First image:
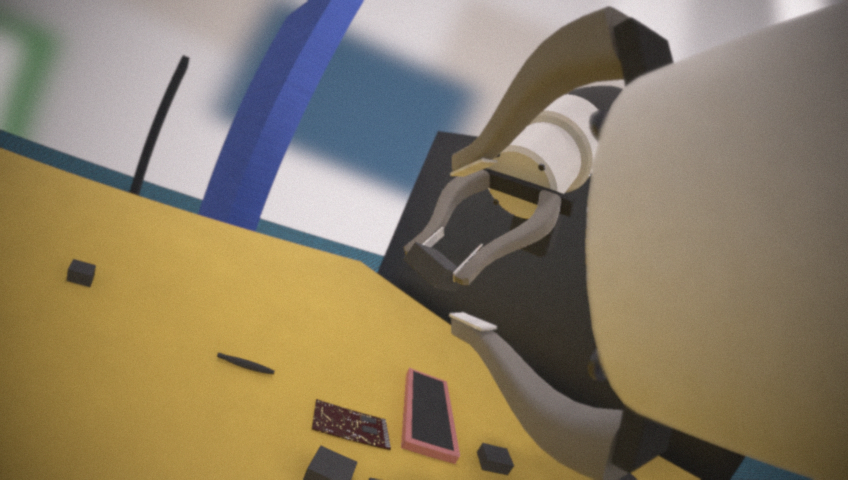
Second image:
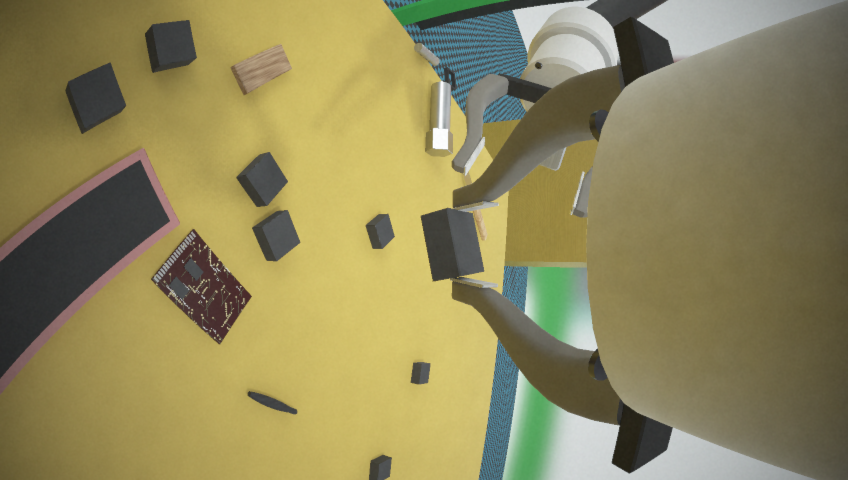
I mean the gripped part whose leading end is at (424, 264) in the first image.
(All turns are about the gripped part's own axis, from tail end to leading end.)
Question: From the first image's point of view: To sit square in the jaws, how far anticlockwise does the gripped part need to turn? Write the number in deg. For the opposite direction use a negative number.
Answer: 12

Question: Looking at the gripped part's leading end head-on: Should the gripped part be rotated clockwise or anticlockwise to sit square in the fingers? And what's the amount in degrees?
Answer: Anticlockwise, 12 degrees

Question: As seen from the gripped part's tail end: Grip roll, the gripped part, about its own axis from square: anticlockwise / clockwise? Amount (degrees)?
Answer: Anticlockwise, 12 degrees
